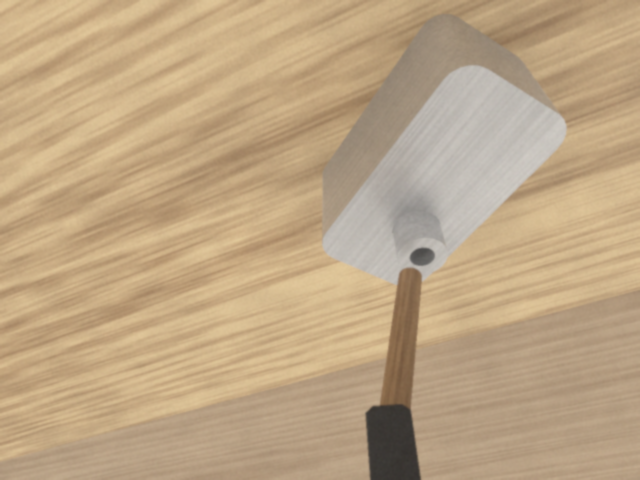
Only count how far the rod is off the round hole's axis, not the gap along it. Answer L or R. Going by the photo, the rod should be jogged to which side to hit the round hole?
R

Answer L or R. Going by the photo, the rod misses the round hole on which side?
L

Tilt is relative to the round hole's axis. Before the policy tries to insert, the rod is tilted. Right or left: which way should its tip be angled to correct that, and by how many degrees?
Left, 10 degrees

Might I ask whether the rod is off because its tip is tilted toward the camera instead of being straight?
No

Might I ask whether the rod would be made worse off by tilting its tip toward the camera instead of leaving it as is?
No
